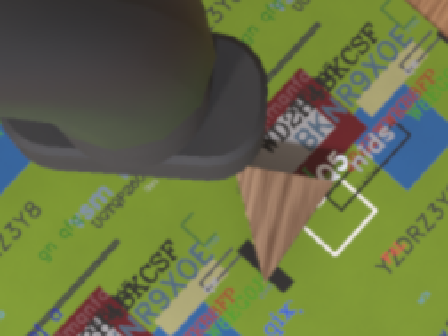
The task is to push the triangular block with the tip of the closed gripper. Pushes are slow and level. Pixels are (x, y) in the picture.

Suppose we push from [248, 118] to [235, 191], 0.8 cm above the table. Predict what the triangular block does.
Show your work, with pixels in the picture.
In the picture, it goes mostly down.
The center of mass is at [277, 210].
The push's line passes left of the center of mass.
Pushing down, left of the center of mass, turns it counterclockwise.
Answer: It slides, and turns counterclockwise by about 35° (seen from above).
